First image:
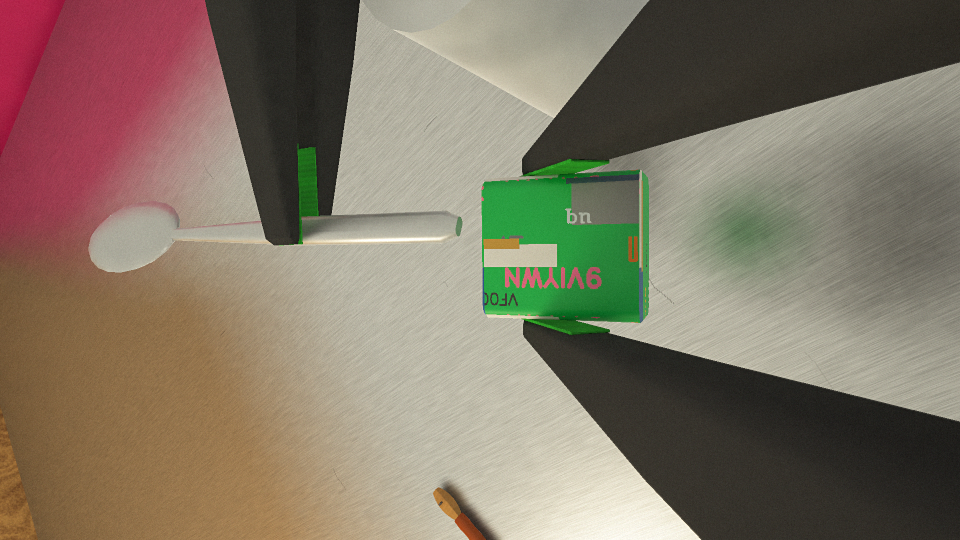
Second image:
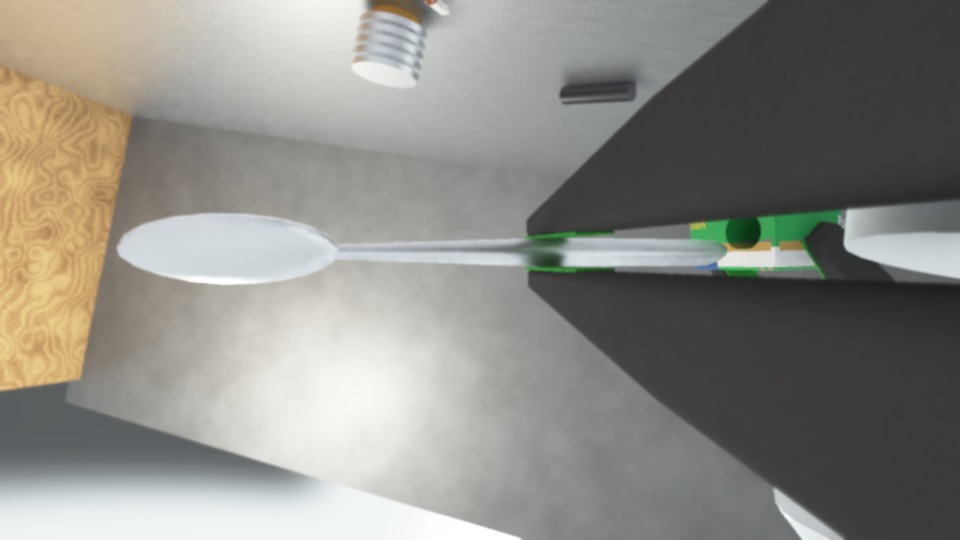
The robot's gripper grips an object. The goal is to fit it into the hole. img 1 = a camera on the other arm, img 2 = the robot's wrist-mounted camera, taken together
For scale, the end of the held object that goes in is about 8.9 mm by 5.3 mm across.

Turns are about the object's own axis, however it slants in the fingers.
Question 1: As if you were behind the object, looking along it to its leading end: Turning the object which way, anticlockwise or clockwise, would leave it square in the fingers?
clockwise
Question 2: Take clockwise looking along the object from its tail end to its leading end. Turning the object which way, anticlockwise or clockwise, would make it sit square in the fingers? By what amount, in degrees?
clockwise, 28°
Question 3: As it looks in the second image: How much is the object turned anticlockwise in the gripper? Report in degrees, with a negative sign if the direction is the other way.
28
